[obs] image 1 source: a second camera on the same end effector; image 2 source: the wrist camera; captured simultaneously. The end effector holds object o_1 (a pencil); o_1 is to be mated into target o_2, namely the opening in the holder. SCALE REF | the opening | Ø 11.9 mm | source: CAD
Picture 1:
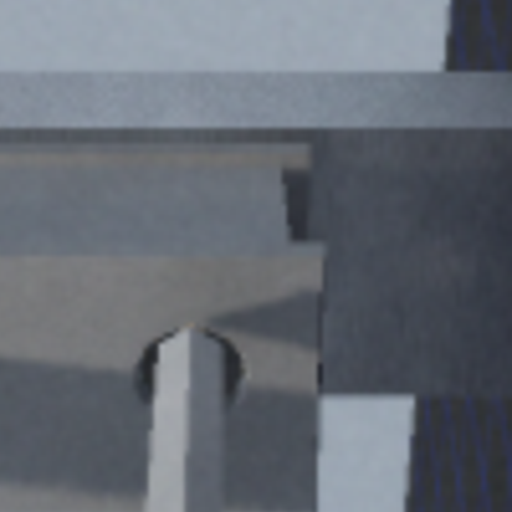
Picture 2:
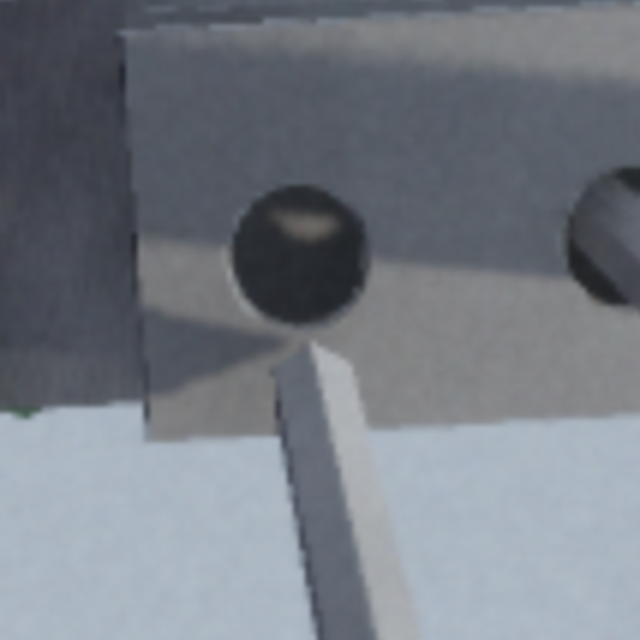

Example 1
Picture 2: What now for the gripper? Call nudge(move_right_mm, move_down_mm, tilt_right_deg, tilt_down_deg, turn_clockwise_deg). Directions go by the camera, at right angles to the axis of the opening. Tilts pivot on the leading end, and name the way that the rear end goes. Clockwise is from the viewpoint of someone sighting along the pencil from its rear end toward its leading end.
nudge(-0.5, -7.3, -2, -9, 0)
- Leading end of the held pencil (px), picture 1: (191, 327)
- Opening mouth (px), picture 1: (192, 377)
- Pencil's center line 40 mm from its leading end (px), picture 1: (185, 475)
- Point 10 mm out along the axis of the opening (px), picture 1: (193, 424)
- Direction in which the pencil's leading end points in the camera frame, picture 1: [0.03, -0.27, 0.96]
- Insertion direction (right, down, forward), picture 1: [0.00, -0.42, 0.91]
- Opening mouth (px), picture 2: (298, 258)
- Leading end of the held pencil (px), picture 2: (303, 346)
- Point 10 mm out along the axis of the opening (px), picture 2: (302, 274)
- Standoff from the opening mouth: 1.5 mm
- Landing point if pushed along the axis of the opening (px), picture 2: (303, 344)
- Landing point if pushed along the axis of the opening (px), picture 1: (191, 320)

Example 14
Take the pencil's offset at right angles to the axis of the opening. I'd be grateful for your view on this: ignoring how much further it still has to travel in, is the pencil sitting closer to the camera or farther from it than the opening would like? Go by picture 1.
closer
